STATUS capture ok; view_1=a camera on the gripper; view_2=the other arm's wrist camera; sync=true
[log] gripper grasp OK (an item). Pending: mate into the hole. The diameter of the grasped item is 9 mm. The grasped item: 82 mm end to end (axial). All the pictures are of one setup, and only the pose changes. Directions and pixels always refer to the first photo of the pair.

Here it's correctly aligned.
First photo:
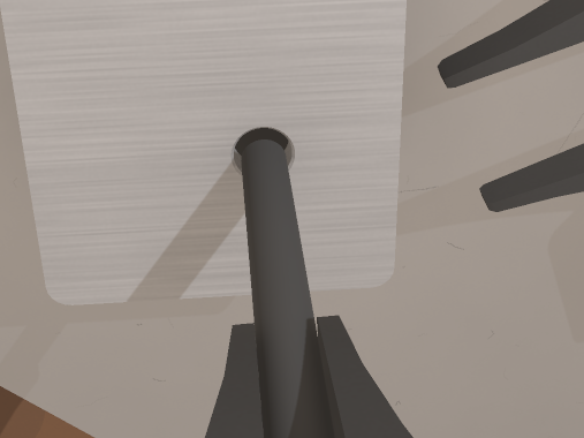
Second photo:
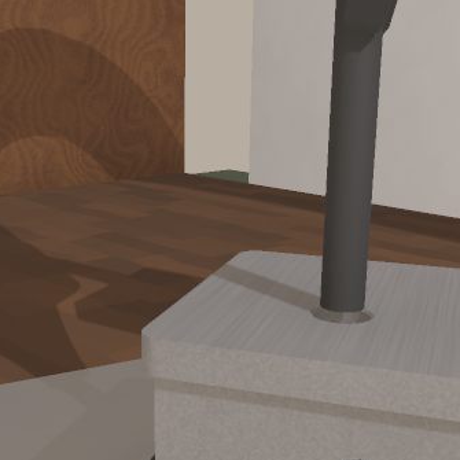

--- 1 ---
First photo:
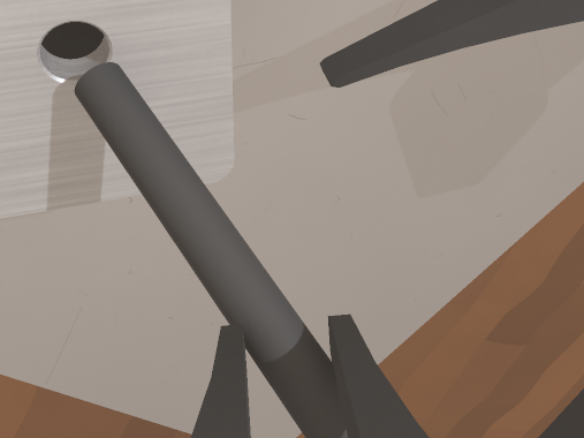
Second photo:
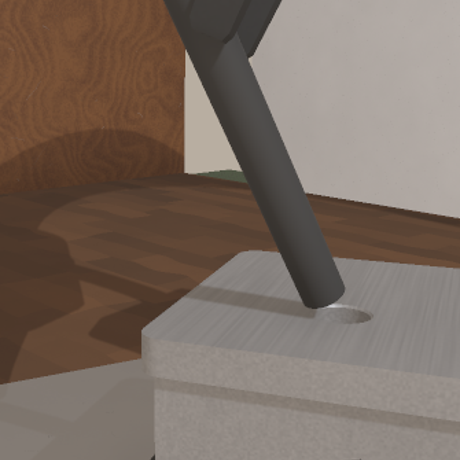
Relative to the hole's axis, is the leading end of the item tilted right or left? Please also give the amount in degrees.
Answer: left, 20 degrees
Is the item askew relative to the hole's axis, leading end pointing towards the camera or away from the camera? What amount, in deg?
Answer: towards, 21 degrees
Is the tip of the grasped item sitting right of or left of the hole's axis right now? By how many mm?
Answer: right, 3.0 mm
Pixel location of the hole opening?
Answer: [75, 53]
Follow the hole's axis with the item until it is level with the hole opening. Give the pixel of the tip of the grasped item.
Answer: [95, 66]
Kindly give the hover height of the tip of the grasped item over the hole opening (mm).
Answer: 4.6 mm

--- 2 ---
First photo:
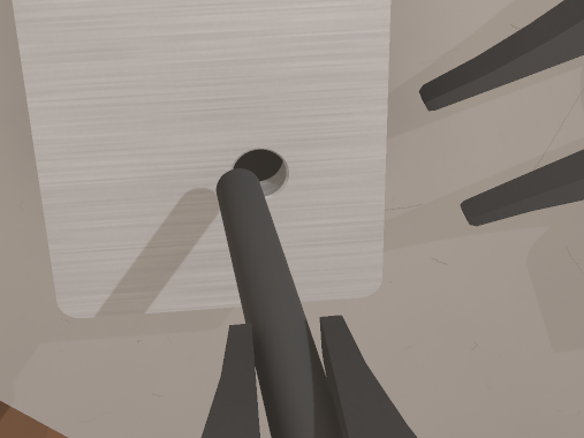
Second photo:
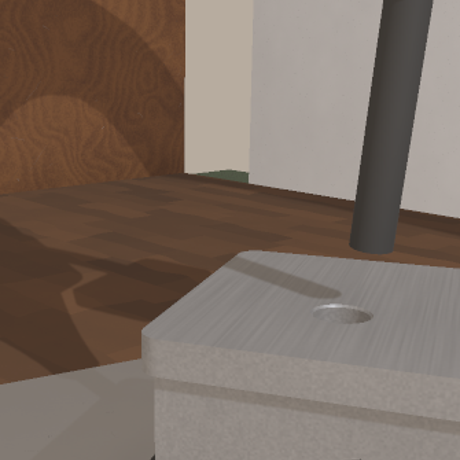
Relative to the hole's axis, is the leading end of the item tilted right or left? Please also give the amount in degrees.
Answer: left, 4 degrees
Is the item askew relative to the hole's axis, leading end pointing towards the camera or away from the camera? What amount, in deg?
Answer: away, 4 degrees
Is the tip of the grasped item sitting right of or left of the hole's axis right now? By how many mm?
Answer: left, 4.8 mm
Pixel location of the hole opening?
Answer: [259, 174]
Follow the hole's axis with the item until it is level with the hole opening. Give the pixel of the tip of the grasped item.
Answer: [234, 158]
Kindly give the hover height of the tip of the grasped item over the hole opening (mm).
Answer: 13.3 mm
